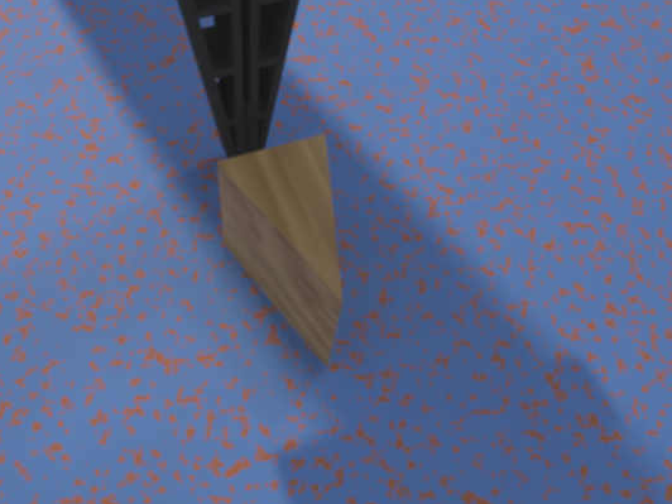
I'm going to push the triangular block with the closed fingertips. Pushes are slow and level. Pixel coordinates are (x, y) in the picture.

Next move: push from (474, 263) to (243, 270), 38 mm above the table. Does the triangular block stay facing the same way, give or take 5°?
No
